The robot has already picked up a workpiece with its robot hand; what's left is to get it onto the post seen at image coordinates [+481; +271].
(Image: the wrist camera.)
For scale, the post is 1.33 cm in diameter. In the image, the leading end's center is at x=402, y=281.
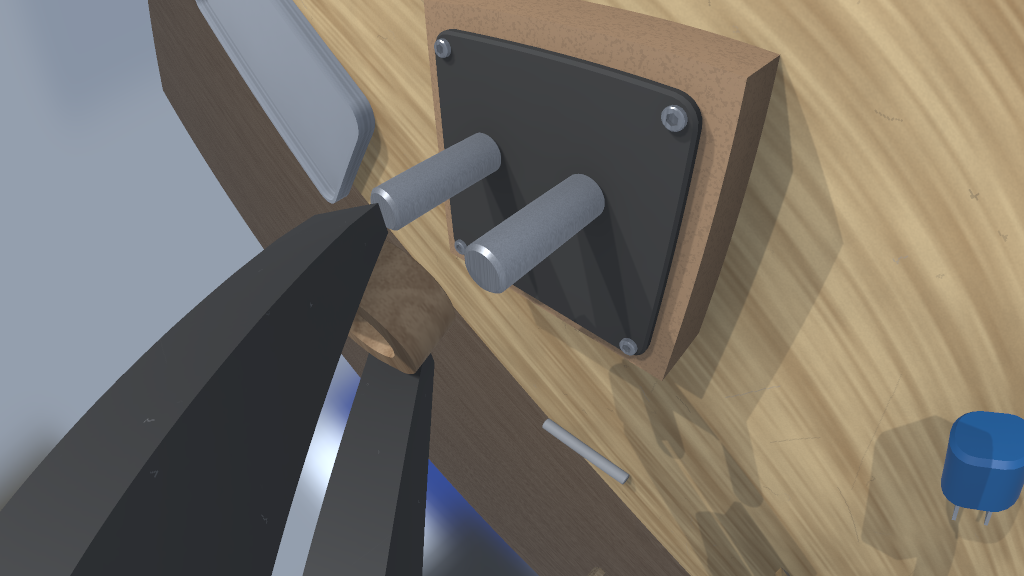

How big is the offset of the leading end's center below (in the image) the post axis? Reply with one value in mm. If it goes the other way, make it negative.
-8.9
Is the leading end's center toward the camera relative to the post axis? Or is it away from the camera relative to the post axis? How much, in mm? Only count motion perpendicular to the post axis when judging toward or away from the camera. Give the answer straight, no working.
away, 12.3 mm
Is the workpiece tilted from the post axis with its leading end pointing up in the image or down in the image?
up
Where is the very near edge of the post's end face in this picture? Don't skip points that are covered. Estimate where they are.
x=492, y=264
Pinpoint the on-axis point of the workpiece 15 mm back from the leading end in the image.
x=362, y=328
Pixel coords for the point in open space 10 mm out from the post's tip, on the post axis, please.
x=450, y=295
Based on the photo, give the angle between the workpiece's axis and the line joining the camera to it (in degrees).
70°
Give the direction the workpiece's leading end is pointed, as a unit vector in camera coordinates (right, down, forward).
[0.54, -0.72, 0.45]
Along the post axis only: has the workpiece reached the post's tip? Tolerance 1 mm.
no
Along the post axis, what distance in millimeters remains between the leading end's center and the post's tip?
12.1 mm
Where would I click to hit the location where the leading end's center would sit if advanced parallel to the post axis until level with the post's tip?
x=439, y=255
